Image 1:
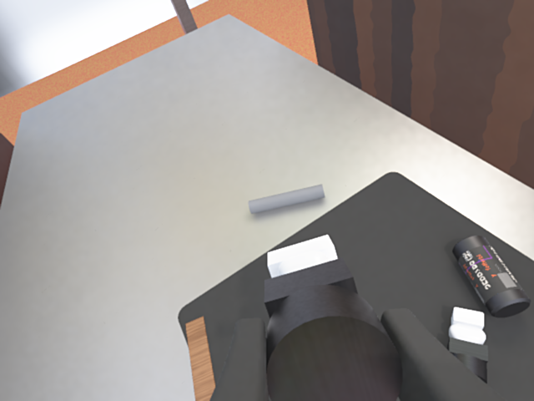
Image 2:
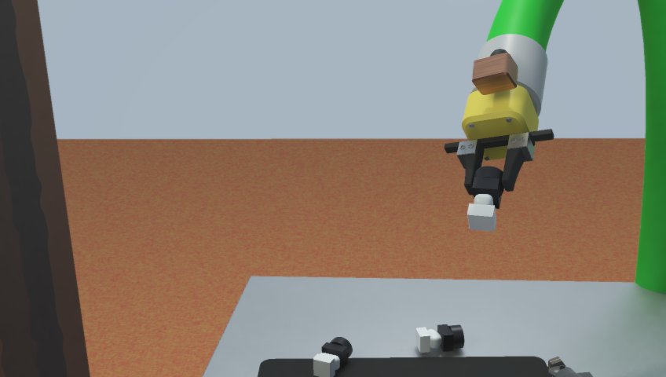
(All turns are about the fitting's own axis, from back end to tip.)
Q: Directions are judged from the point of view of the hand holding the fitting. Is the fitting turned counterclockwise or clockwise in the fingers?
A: Counterclockwise

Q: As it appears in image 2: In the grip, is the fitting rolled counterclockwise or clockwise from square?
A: Clockwise

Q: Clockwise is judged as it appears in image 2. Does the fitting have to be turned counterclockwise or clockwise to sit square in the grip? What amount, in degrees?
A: Counterclockwise, 13.9°
